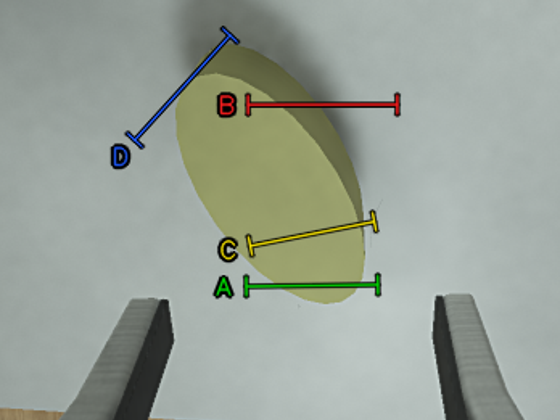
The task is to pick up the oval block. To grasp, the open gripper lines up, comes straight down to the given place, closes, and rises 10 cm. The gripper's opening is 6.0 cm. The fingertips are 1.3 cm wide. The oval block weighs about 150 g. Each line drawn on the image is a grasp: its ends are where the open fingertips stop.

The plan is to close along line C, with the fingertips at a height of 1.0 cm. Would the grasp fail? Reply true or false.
false
